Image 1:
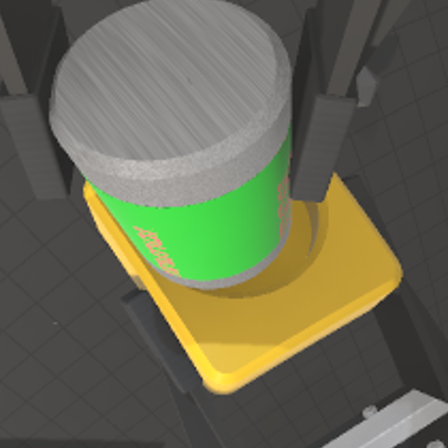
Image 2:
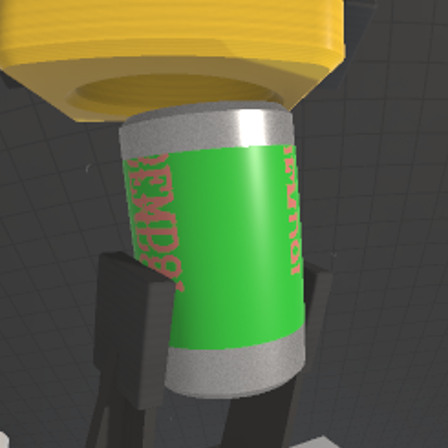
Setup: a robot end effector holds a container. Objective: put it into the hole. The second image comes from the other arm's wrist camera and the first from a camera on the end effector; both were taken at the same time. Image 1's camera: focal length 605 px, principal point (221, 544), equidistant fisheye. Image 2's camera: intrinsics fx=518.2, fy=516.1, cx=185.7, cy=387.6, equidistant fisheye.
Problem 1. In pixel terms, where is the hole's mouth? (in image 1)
(233, 209)
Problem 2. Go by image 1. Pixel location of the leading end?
(212, 219)
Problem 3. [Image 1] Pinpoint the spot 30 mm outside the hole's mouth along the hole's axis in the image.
(242, 147)
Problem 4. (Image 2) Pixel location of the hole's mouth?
(174, 100)
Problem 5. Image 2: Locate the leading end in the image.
(204, 111)
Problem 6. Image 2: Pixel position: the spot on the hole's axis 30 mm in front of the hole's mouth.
(172, 239)
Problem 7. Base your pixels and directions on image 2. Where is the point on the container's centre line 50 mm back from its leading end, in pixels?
(225, 336)
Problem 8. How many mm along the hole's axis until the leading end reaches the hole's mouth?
2.5 mm
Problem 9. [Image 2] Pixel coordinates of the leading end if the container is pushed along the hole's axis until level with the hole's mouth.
(204, 100)
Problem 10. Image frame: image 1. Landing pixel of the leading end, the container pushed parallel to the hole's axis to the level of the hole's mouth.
(212, 223)
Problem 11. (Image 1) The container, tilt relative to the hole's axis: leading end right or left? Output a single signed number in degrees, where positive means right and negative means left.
8
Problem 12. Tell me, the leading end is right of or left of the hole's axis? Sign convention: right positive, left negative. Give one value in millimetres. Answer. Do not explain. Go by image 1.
-4.5
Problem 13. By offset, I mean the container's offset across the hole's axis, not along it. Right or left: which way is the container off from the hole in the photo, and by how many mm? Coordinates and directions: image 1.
Left, 4.5 mm
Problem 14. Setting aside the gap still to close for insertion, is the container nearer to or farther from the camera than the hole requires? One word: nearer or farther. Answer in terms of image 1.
nearer
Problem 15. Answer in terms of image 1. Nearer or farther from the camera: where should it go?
farther
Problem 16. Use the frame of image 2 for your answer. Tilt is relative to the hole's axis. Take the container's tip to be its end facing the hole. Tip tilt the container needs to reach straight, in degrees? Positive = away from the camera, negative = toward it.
+5°
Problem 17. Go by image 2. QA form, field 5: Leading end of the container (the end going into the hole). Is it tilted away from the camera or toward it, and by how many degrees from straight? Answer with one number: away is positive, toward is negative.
-5°
